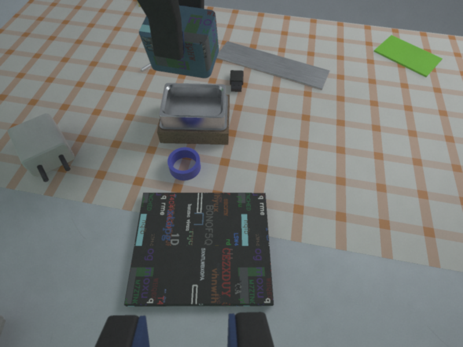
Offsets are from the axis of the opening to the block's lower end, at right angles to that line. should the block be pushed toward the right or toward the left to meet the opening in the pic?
toward the right
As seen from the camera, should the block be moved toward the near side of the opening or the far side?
near
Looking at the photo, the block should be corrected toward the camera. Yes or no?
Yes
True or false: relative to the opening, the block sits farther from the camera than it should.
True
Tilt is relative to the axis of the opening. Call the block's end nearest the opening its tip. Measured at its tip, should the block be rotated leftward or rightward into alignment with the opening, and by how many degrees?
Leftward, 4°
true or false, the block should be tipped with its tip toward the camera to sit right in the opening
true
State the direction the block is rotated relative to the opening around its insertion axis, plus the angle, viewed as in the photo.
clockwise, 12°
